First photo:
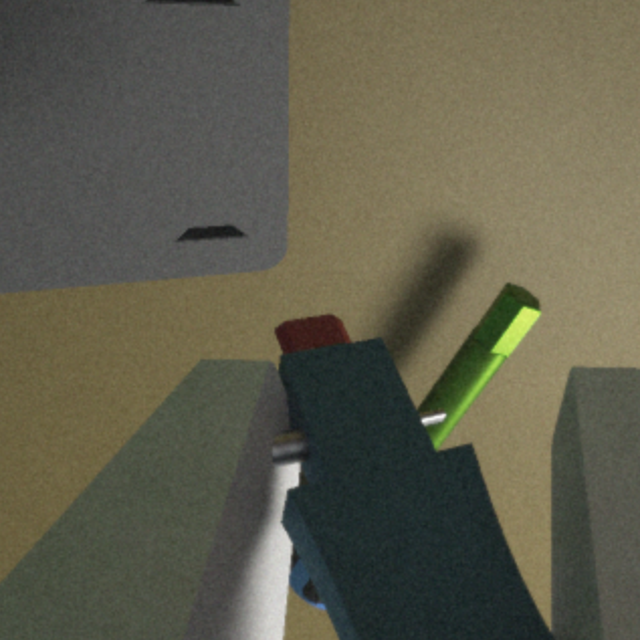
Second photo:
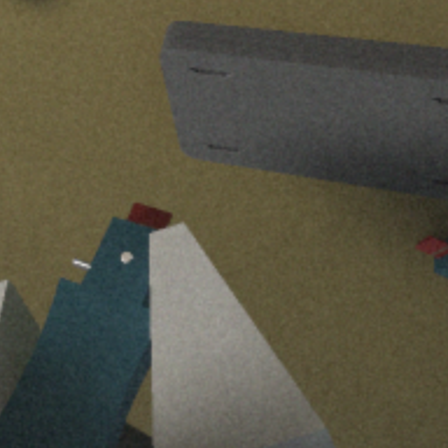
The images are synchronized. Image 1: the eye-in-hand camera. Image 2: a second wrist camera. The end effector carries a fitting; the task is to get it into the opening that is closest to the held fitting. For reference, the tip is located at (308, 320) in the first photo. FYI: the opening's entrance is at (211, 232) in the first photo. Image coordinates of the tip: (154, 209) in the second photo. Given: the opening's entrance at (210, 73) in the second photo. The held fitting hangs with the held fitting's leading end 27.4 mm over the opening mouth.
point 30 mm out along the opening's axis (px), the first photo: (255, 381)
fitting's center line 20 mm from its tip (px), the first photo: (376, 480)
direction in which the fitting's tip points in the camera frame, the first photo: [-0.38, -0.82, 0.42]
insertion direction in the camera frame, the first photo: [-0.32, -0.72, 0.62]
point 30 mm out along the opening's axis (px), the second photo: (180, 214)
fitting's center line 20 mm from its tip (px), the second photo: (112, 306)
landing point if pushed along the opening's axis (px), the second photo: (183, 85)
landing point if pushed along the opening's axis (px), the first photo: (257, 192)
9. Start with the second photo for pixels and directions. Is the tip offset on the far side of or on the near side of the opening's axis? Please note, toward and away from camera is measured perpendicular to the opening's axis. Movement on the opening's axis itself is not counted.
far side
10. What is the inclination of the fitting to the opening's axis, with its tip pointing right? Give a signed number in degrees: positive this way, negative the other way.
8
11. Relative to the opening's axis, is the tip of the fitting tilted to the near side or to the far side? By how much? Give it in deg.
far side, 11°
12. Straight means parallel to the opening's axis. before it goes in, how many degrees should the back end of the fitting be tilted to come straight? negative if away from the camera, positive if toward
-11°
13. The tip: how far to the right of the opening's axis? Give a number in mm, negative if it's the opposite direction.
-5
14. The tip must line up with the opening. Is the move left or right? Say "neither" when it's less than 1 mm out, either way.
right
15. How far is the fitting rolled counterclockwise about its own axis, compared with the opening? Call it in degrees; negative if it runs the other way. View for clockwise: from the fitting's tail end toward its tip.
-2
